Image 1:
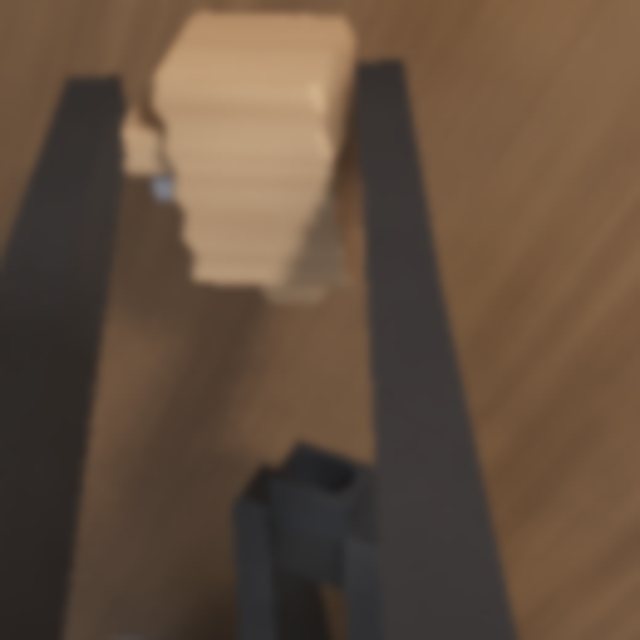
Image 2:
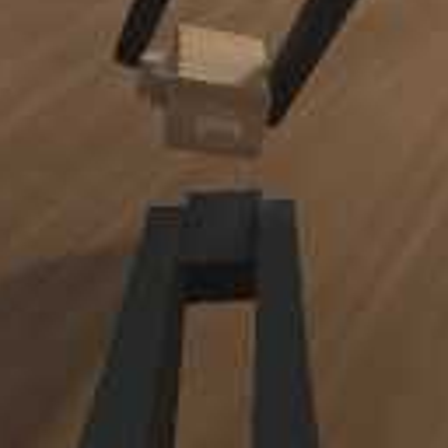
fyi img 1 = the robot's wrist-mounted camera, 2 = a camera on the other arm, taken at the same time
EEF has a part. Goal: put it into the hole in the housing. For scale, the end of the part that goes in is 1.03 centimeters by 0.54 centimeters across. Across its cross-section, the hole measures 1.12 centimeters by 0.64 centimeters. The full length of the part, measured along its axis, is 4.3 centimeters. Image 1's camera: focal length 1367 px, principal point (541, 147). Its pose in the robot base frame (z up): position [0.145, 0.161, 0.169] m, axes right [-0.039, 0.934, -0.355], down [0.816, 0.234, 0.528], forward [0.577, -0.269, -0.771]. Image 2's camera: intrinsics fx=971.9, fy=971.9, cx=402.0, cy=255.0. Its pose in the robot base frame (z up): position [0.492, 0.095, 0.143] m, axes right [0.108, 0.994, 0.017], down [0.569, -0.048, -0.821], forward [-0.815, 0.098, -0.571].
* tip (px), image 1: (296, 292)
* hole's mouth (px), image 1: (321, 471)
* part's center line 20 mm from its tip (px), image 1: (277, 186)
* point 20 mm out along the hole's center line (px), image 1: (312, 388)
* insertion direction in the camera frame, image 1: [-0.02, 0.80, 0.61]
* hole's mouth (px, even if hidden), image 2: (227, 209)
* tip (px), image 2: (218, 139)
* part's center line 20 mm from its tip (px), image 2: (216, 101)
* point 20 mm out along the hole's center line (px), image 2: (230, 158)
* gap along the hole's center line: 36 mm
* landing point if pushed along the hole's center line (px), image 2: (211, 226)
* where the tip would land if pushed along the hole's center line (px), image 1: (314, 447)

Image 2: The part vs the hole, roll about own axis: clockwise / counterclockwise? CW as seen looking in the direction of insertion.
counterclockwise

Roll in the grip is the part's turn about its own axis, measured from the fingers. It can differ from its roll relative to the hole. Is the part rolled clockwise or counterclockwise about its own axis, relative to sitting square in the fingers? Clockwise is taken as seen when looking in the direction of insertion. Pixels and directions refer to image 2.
clockwise

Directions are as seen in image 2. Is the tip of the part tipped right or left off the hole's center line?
right

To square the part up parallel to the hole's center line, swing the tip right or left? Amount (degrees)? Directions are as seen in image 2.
3.7 degrees left

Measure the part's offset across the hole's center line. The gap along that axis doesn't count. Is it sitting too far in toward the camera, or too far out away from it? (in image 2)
Too far out away from it

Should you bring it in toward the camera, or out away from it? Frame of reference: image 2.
In toward the camera

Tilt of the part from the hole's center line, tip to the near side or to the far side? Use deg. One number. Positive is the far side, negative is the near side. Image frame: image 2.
-1.4
